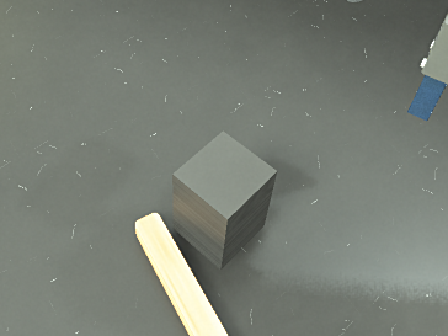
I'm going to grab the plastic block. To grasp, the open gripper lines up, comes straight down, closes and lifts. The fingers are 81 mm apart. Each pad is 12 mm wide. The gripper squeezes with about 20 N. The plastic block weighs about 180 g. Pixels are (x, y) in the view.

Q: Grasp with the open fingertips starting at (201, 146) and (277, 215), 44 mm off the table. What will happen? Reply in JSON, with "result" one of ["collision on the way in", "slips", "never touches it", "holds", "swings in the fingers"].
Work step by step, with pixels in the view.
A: Way in: clear.
The fingers overlap it by 34 mm from their tips.
Width at the pads: 50 mm
Once gripped, the pads press on it head-on.
Weight: about 180 g
Center of mass: (221, 201), 22 mm horizontally from the middle of where it's gripped
The pads can hold that.
Answer: {"result": "holds"}
